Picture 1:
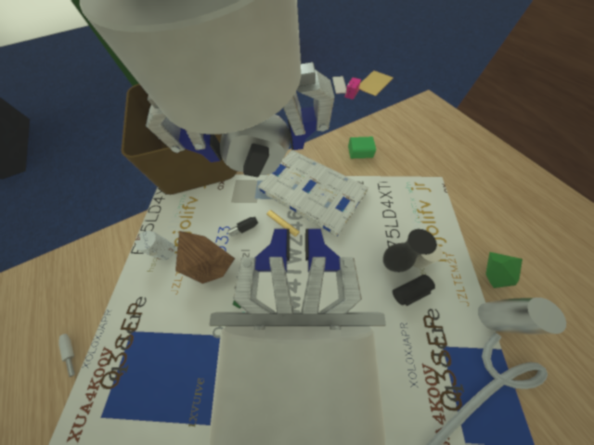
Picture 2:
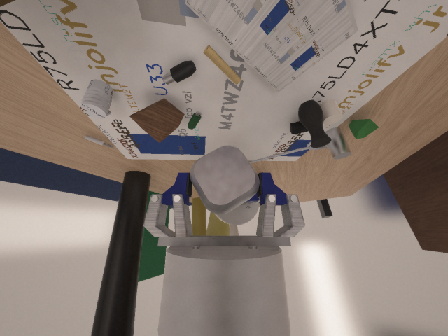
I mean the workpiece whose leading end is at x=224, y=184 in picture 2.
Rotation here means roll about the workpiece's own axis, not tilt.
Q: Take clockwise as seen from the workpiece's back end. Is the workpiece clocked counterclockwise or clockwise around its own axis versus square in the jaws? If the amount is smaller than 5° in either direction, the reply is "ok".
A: counterclockwise
